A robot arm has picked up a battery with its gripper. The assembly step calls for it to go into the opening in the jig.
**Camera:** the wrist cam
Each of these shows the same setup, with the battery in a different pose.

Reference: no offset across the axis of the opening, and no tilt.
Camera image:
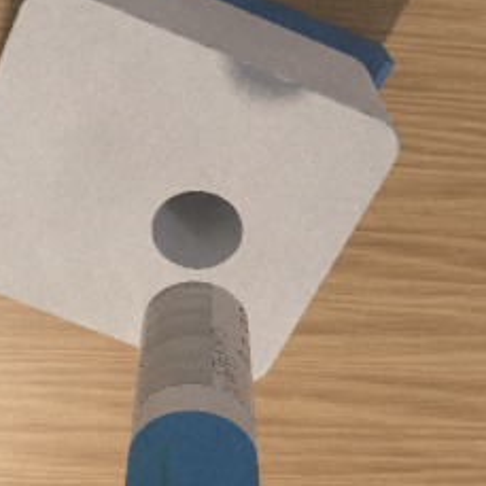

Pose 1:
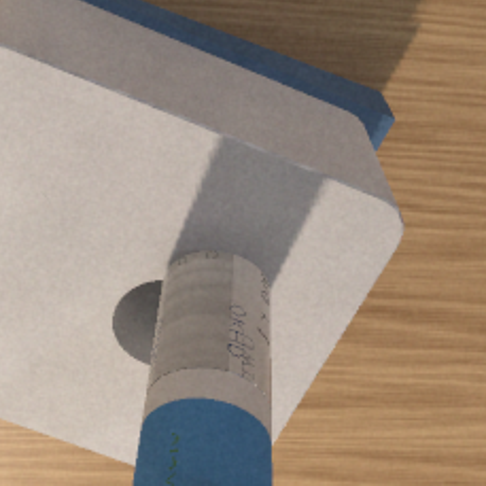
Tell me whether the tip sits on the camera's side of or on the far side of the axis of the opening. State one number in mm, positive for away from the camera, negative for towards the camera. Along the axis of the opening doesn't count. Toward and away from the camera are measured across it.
-9

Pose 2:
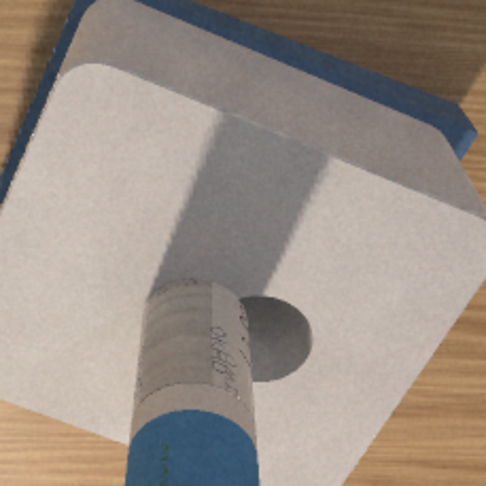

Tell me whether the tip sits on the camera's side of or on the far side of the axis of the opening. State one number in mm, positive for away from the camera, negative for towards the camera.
-5

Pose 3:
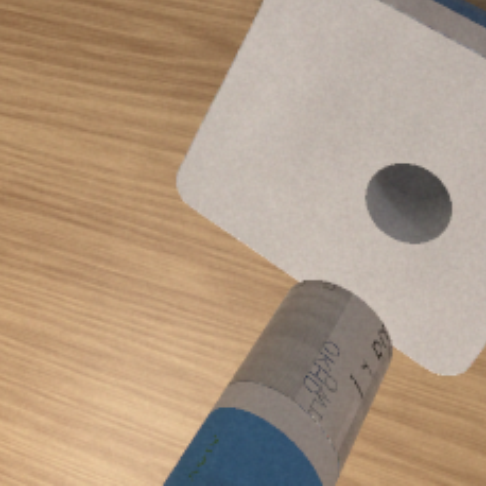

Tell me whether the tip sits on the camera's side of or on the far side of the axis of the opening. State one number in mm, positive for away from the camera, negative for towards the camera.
-1

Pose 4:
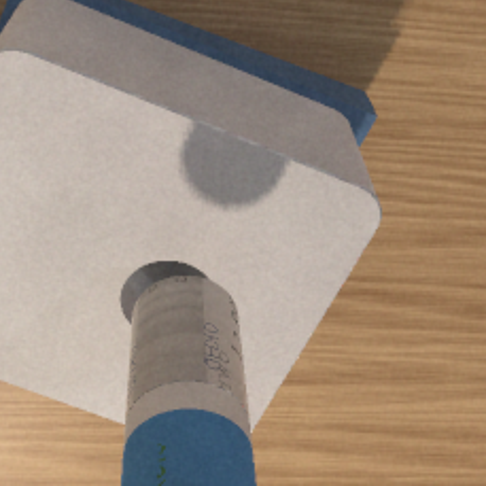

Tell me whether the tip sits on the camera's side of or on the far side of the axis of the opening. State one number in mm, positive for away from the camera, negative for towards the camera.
-9
